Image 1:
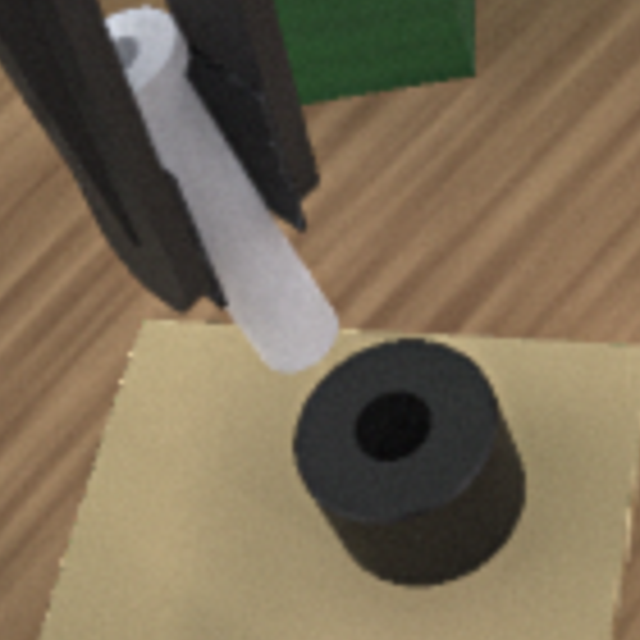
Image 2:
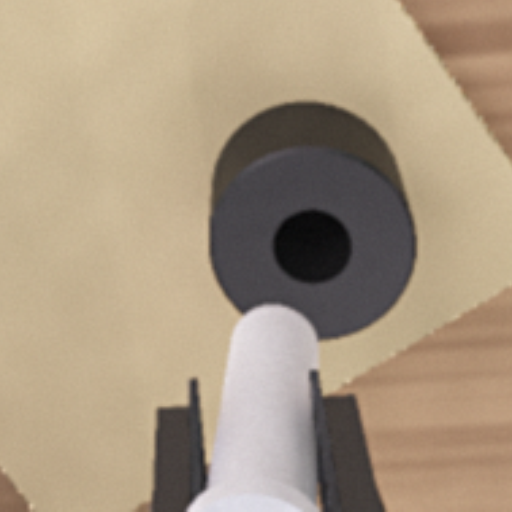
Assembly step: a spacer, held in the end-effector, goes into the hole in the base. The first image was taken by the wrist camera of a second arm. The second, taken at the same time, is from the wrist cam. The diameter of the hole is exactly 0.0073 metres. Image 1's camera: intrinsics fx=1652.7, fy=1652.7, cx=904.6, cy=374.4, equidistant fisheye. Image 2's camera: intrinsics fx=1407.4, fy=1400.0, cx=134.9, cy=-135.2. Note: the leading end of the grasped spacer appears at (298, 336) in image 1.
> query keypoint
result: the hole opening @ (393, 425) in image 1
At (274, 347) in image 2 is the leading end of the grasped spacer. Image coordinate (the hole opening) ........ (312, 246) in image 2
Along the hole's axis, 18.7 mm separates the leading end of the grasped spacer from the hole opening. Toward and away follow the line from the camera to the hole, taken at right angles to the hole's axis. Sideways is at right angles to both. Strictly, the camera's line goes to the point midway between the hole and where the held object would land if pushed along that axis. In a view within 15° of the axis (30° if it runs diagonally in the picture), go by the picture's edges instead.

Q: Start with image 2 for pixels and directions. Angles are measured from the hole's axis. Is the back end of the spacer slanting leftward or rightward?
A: It slants leftward.
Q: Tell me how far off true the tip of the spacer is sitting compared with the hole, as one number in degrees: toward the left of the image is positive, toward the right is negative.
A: -2.7°
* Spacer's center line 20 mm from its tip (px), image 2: (263, 471)
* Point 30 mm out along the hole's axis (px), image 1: (290, 217)
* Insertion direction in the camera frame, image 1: [0.00, 0.54, 0.84]
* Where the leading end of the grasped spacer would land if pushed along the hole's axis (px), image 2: (270, 246)
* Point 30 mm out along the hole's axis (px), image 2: (331, 427)
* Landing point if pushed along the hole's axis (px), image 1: (363, 455)
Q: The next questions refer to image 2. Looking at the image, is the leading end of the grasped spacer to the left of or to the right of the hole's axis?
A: Left
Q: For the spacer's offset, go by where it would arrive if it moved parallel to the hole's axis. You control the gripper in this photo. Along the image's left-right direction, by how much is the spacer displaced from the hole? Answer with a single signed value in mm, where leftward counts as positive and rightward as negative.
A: +3.8 mm
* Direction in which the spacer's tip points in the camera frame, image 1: [0.12, 0.55, 0.83]
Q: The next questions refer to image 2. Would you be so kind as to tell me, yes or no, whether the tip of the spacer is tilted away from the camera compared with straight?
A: Yes
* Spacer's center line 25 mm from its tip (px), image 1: (158, 126)
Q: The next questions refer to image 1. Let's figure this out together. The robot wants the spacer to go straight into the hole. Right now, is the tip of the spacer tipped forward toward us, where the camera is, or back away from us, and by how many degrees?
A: Forward toward us, 4.5 degrees.
